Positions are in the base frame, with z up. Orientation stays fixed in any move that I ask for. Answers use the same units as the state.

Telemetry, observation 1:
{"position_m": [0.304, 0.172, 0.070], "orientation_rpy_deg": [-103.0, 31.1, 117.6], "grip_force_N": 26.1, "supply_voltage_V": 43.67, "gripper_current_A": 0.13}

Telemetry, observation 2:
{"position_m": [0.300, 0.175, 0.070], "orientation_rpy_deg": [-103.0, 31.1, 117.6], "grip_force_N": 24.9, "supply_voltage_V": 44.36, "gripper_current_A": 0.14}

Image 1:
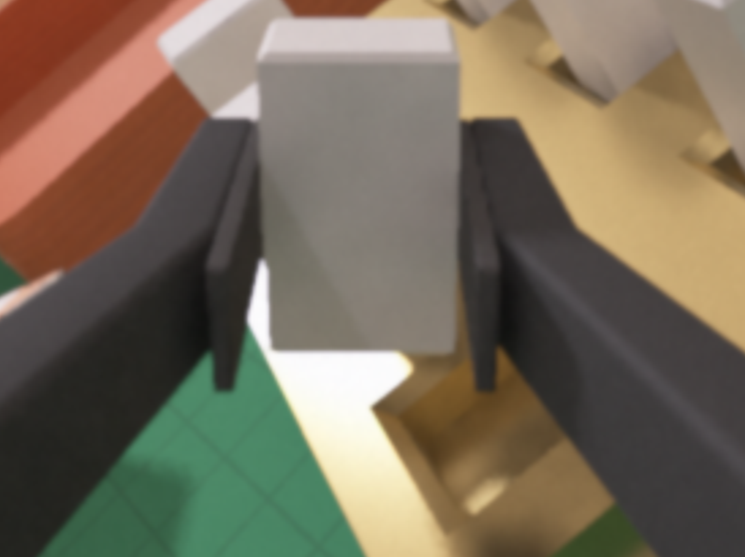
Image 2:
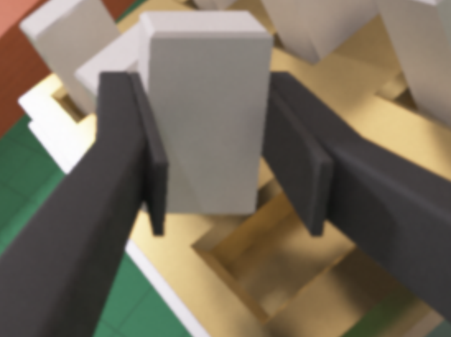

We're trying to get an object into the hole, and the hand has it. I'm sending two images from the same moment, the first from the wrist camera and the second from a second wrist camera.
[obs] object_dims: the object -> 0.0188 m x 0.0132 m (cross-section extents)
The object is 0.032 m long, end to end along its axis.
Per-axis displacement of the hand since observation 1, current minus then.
[-0.004, 0.003, 0.000]
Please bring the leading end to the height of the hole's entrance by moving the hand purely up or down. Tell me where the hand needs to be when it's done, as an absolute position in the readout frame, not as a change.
[0.300, 0.175, 0.061]
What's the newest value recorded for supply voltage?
44.36 V
